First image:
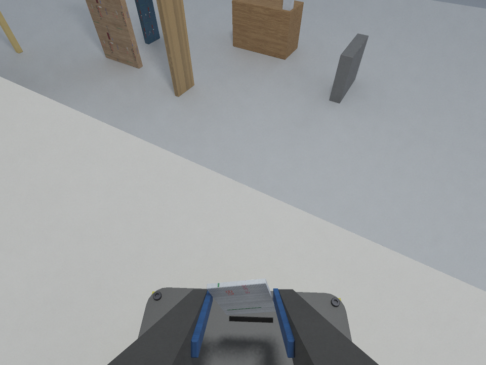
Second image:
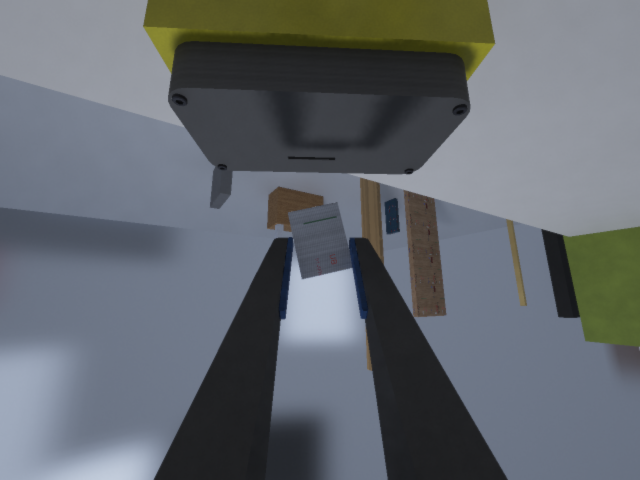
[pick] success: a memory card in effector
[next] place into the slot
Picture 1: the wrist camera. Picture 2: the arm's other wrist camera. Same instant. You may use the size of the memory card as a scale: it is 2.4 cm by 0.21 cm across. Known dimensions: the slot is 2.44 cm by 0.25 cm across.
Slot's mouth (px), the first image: (251, 319)
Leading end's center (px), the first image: (251, 311)
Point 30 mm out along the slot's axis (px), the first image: (252, 300)
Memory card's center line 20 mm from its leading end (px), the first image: (242, 295)
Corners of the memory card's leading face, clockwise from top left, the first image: (227, 310), (276, 307), (276, 311), (227, 315)
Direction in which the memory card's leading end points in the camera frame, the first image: [0.22, 0.66, 0.72]
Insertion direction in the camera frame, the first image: [0.00, 0.66, 0.75]
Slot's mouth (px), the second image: (311, 158)
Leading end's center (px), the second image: (312, 207)
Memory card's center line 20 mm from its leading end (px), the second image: (321, 248)
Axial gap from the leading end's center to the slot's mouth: 28.2 mm
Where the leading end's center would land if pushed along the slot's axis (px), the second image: (312, 154)
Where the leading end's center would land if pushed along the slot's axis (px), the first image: (250, 328)
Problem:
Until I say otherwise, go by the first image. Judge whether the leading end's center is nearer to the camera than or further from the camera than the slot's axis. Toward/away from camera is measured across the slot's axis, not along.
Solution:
Nearer
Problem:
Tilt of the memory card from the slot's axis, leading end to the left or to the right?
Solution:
Right
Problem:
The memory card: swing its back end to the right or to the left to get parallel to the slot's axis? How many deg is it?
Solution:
12.7° right
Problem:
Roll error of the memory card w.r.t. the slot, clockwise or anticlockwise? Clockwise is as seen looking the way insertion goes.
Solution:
Anticlockwise
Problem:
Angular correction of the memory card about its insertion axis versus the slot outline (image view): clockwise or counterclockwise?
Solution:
clockwise
